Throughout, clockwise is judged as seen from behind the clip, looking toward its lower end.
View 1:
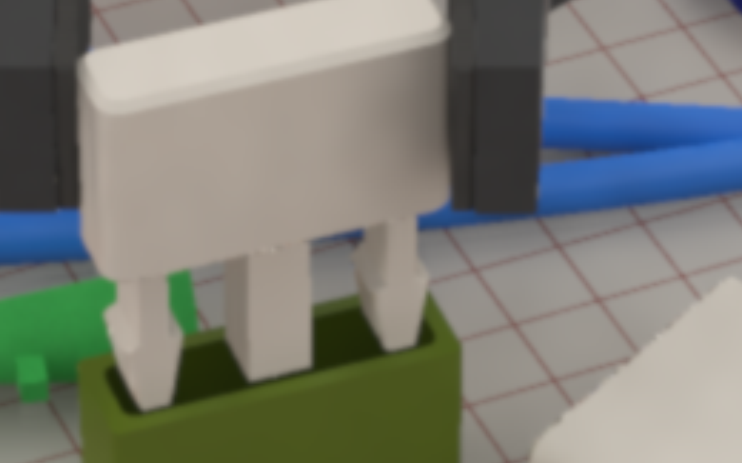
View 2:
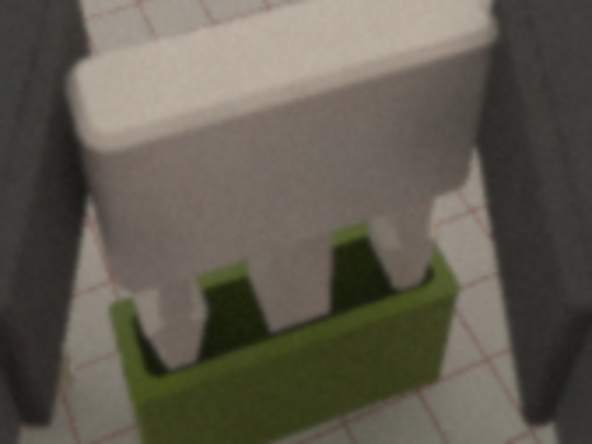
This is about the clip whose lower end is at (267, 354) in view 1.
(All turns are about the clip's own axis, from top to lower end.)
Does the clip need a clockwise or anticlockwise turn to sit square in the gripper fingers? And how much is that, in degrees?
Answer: clockwise, 20 degrees
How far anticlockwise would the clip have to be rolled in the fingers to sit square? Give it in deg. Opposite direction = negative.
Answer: -20
